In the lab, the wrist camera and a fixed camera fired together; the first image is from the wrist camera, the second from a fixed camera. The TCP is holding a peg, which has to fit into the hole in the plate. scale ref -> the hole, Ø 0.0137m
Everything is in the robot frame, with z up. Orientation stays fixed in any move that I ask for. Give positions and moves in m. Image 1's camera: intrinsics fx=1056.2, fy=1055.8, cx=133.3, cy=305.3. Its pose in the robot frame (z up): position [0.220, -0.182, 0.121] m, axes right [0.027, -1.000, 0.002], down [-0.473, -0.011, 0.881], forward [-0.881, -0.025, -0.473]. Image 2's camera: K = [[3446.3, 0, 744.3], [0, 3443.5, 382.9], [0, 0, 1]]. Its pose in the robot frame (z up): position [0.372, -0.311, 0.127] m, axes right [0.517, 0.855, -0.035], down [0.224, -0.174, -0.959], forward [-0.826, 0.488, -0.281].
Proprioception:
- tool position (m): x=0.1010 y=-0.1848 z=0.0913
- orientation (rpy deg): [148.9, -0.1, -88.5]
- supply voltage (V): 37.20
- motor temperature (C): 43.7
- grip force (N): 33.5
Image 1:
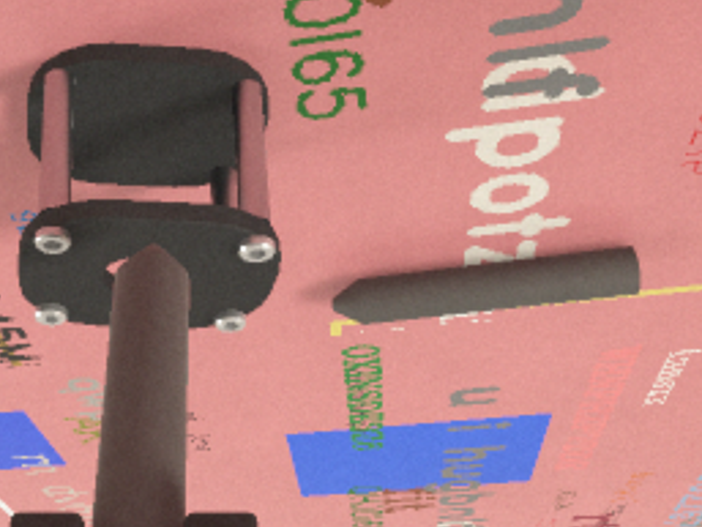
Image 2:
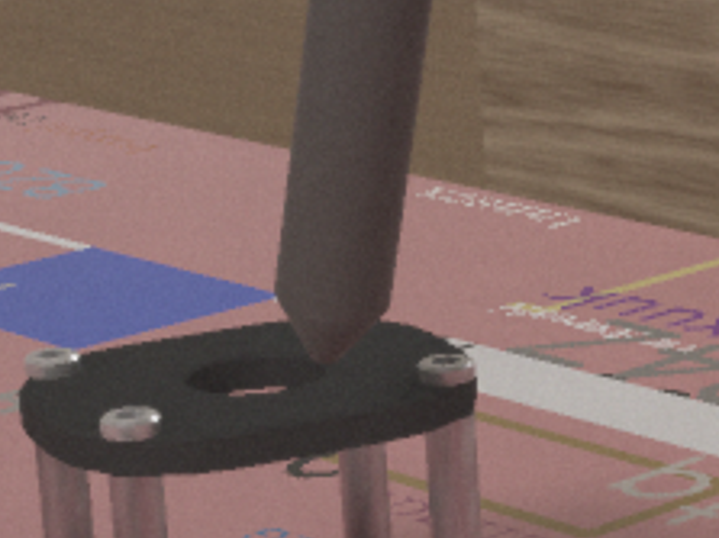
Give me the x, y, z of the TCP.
x=0.1010 y=-0.1848 z=0.0913
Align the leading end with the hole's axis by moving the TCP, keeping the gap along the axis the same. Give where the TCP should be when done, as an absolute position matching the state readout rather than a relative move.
x=0.0820 y=-0.1840 z=0.0913
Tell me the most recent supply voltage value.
37.20 V
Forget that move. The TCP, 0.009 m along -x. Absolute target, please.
x=0.0920 y=-0.1848 z=0.0913
